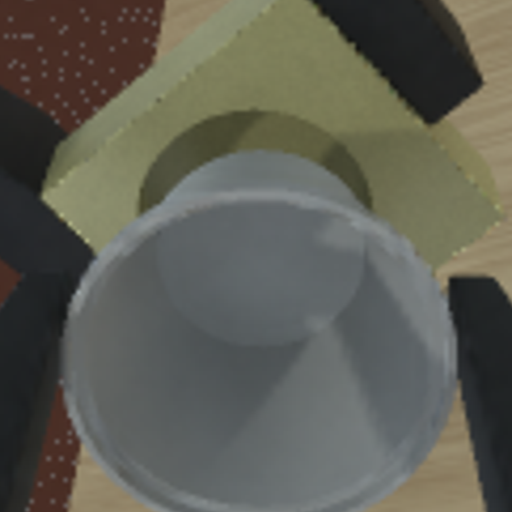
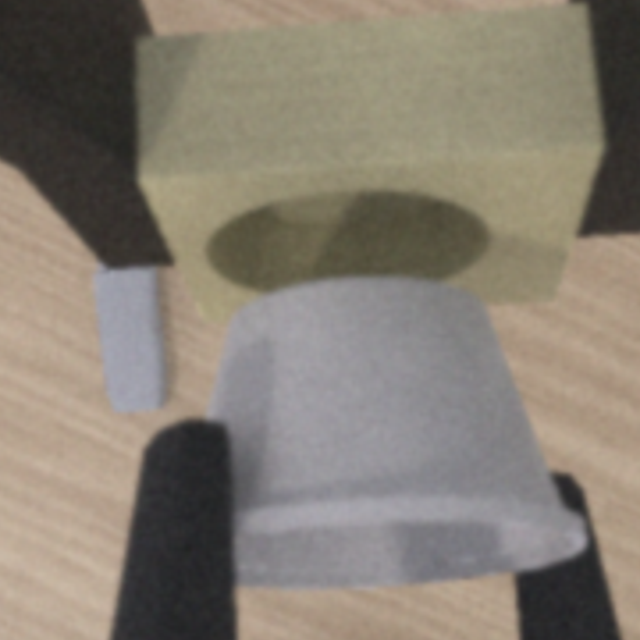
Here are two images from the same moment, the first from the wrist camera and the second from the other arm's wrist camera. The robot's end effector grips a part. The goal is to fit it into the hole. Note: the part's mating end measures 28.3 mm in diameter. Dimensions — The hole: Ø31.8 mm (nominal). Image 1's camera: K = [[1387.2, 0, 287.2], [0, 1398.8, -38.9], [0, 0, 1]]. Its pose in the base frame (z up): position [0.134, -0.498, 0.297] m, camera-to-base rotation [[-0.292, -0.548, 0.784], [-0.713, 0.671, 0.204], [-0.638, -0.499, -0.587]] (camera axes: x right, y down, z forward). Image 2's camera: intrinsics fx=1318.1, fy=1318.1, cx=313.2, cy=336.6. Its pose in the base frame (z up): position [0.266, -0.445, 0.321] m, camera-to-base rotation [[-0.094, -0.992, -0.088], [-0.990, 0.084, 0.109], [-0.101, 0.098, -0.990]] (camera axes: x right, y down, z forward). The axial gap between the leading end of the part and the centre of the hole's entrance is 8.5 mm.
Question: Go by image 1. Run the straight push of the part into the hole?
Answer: Yes. It's lined up and straight, so push it straight in.
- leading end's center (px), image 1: (261,252)
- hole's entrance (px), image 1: (255,219)
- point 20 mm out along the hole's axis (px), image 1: (253,300)
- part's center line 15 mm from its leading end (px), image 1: (260,316)
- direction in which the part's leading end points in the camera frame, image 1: [-0.01, -0.30, 0.95]
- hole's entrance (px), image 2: (347,250)
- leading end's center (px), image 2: (357,323)
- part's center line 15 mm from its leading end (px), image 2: (365,456)
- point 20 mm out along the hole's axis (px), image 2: (357,423)
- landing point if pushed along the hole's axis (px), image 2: (353,252)
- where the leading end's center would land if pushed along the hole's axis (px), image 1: (261,220)
